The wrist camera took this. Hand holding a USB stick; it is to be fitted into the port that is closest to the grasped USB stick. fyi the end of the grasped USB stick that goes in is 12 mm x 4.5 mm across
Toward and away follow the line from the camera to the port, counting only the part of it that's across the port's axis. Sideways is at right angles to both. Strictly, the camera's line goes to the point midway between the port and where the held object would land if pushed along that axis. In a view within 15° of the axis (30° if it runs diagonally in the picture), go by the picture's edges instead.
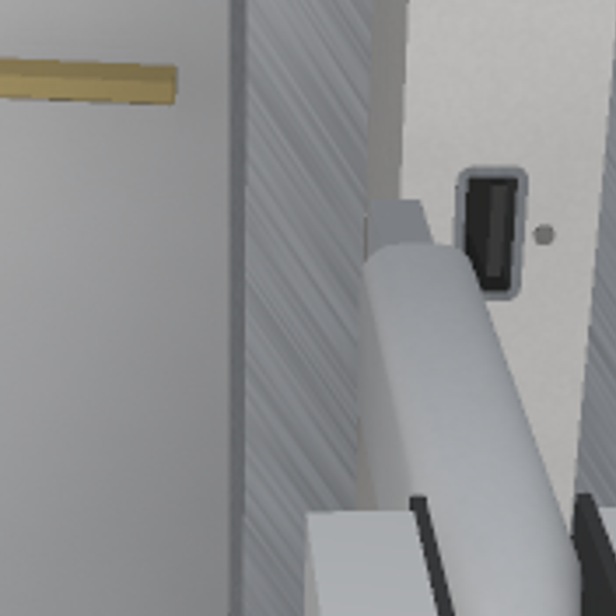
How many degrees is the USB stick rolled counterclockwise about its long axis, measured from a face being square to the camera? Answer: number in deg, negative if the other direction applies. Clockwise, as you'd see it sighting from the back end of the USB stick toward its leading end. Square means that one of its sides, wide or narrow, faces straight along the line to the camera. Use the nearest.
-15
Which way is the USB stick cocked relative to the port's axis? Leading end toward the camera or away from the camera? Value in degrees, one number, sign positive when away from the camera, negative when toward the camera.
-2
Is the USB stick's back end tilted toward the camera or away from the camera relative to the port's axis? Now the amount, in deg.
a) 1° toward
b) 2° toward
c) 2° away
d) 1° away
c
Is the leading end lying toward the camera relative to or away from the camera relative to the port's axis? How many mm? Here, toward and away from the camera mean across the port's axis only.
toward, 6 mm
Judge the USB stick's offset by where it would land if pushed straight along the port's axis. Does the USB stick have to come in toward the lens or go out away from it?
out
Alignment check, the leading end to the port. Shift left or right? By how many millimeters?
right, 9 mm
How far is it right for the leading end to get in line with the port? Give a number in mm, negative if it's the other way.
+9
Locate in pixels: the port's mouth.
(488, 235)
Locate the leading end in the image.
(391, 257)
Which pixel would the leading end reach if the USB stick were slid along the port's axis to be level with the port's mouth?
(378, 210)
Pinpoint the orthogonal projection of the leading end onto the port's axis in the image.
(509, 283)
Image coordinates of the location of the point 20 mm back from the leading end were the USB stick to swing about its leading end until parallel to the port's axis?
(428, 382)
